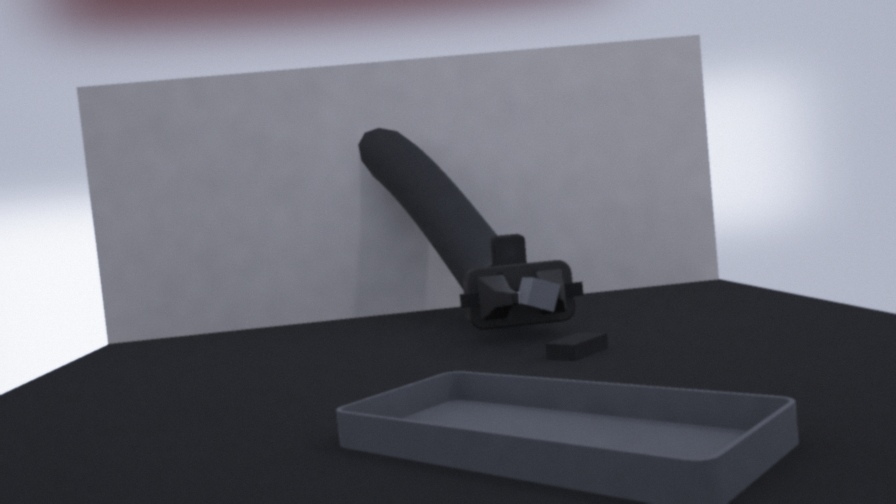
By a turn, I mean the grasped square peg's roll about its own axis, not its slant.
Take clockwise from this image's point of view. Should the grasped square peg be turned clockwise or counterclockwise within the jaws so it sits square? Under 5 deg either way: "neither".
Counterclockwise
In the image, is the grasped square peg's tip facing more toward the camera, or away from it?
Toward
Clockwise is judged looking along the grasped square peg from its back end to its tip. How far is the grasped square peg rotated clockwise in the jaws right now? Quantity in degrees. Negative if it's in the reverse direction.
-20.4
